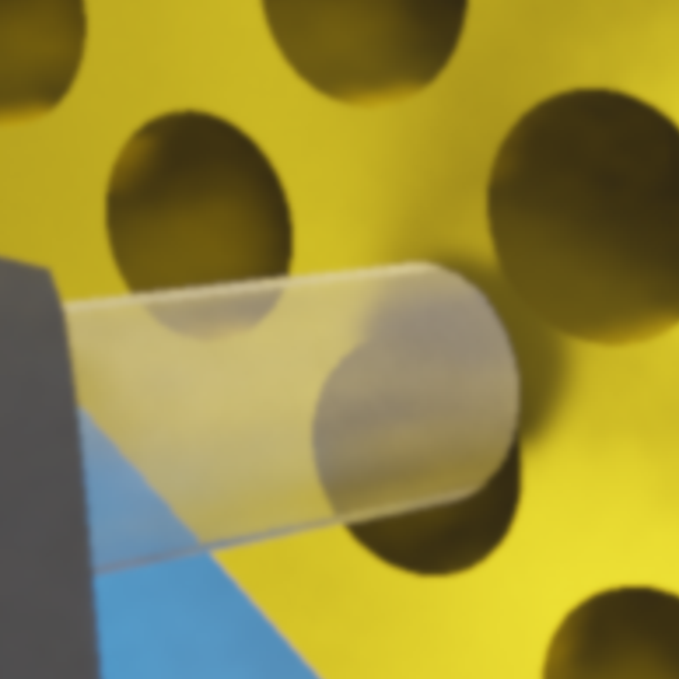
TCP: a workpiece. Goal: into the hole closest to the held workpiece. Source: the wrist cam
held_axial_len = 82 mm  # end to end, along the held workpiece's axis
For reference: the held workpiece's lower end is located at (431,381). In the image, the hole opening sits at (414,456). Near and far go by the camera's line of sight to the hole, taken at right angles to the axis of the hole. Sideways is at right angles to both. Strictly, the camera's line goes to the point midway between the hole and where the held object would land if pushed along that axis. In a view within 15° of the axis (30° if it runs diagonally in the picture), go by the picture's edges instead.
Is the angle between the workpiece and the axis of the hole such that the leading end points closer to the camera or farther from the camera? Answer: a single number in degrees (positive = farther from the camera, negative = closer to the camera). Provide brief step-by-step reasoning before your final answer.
Leading end at (431,381)
30 mm back along its center line: (195,419)
If it were straight, that would be at (240,462)
The difference has a component of 28.0 px farther from the camera
At about 9.56 px/mm, that's 28.0 / 9.56 = 2.9 mm
Its tail end leans asin(2.9 / 30) = 6° that way, so its leading end points closer to the camera
So: -6
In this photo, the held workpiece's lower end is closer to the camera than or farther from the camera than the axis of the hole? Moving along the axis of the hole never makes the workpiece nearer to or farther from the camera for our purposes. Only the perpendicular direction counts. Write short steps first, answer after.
Leading end at (431,381), hole at (414,456)
Gap along the axis ≈ 3.1 mm
Pushed straight in, it lands at (449,374)
Its miss has a component of 65.0 px closer to the camera
Scale that way ≈ 9.0 px/mm
Offset = 65.0 / 9.0 = 7.2 mm
So: Closer
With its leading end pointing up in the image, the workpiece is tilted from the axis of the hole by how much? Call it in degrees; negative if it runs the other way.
-9
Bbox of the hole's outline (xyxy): [311, 335, 523, 577]
